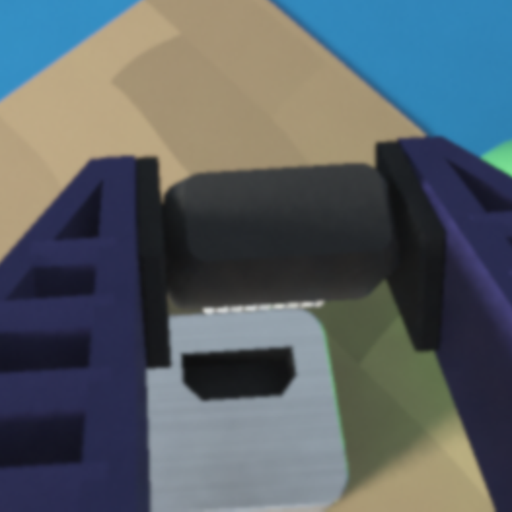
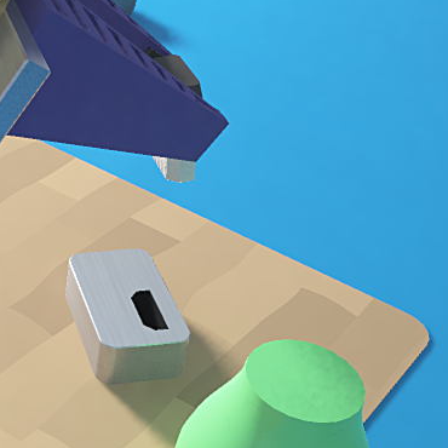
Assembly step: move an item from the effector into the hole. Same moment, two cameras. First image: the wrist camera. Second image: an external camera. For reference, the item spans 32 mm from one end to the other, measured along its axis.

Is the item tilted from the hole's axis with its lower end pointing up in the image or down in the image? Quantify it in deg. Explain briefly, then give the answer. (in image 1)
Lower end at (259, 277)
30 mm back along its center line: (283, 215)
If it were straight, that would be at (277, 181)
The difference has a component of 33.9 px down in the image
At about 10.04 px/mm, that's 33.9 / 10.04 = 3.4 mm
Its top leans asin(3.4 / 30) = 7° that way, so its lower end points up in the image
Answer: 7 degrees up
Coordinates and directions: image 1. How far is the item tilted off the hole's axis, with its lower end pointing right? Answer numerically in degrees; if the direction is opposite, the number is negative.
-1
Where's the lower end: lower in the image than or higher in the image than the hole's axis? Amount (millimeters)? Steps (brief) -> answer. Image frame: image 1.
Lower end at (259, 277), hole at (239, 373)
Gap along the axis ≈ 59.5 mm
Pushed straight in, it lands at (240, 381)
Its miss has a component of 7.8 px down in the image
Scale that way ≈ 6.14 px/mm
Offset = 7.8 / 6.14 = 1.3 mm
Answer: 1.3 mm lower
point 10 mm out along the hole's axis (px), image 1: (241, 360)
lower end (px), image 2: (170, 164)
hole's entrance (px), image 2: (147, 310)
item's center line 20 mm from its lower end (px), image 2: (173, 107)
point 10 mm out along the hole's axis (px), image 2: (151, 288)
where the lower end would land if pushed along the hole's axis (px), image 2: (144, 310)
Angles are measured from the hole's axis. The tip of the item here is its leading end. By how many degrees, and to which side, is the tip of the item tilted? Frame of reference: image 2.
6° to the right
